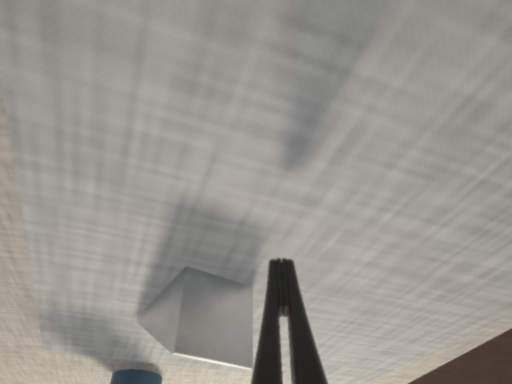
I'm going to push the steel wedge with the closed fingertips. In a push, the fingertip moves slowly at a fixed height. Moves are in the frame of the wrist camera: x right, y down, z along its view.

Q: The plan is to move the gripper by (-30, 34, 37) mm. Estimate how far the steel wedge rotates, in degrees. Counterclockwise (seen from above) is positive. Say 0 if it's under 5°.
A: 0

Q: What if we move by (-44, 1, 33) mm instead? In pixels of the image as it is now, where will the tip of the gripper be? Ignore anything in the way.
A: (178, 253)

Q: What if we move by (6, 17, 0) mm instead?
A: (296, 313)

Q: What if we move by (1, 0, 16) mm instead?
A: (279, 256)

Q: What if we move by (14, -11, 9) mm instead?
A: (316, 231)

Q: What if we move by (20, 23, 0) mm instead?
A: (335, 327)
